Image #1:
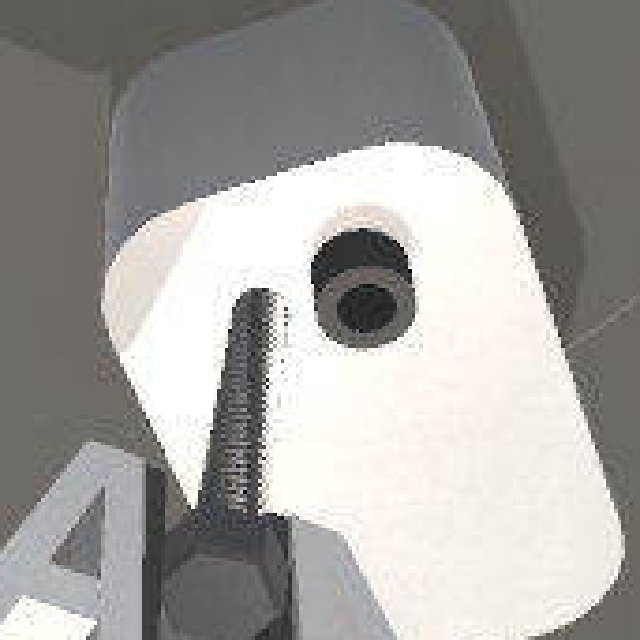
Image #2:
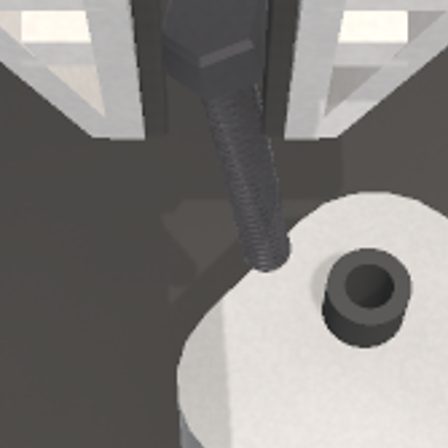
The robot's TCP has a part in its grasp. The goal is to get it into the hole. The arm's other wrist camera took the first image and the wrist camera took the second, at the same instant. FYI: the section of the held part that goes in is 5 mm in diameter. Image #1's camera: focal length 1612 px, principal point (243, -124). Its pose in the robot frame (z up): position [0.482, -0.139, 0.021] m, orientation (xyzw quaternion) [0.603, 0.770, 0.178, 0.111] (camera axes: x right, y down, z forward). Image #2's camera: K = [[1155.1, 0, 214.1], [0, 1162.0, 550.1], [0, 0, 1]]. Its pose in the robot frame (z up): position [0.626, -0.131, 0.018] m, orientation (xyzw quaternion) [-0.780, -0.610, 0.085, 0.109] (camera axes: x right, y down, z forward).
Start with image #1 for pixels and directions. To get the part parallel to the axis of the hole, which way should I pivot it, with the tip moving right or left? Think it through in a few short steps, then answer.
Tip at (261, 310)
30 mm back along its center line: (223, 560)
If it were straight, that would be at (285, 598)
The difference has a component of 55.3 px left
At about 14.73 px/mm, that's 55.3 / 14.73 = 3.8 mm
Its tail end leans asin(3.8 / 30) = 7° that way, so its tip points right
Answer: Left

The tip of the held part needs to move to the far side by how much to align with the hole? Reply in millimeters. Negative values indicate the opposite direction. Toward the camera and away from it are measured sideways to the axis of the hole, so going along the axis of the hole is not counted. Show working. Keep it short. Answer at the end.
Image #1: tip at (261, 310), hole at (366, 308)
Image #2: tip at (267, 252), hole at (369, 286)
Let g be the gap along the axis, d the offset away from image #1's camera, and s the offset to the right in image #1
s ≈ -9.2 mm
In image #1 it looks -1.2 mm out along the axis: 0.64 g + 0.77 d + 0.04 s = -1.2
In image #2 it looks 0.9 mm out along the axis: 0.49 g - 0.55 d + 0.67 s = 0.9
Solving: g = 6.8 mm, d = -6.8 mm
Answer: 6.8

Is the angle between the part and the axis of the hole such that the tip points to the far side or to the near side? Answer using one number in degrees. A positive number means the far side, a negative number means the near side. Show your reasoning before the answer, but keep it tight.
Tip at (261, 310)
30 mm back along its center line: (223, 560)
If it were straight, that would be at (285, 598)
The difference has a component of 39.8 px to the near side
At about 10.84 px/mm, that's 39.8 / 10.84 = 3.7 mm
Its tail end leans asin(3.7 / 30) = 7° that way, so its tip points to the far side
Answer: 7
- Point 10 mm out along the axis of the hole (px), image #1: (379, 385)
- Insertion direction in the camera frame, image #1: [-0.04, -0.41, 0.91]
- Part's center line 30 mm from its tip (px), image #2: (219, 48)
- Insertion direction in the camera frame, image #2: [0.00, 0.27, 0.96]
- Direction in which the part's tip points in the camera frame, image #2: [0.17, 0.30, 0.94]
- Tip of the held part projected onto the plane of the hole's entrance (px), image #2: (265, 284)
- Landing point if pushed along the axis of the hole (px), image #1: (257, 261)

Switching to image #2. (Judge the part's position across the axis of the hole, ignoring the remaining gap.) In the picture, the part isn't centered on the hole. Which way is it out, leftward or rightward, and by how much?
Leftward, 11.3 mm
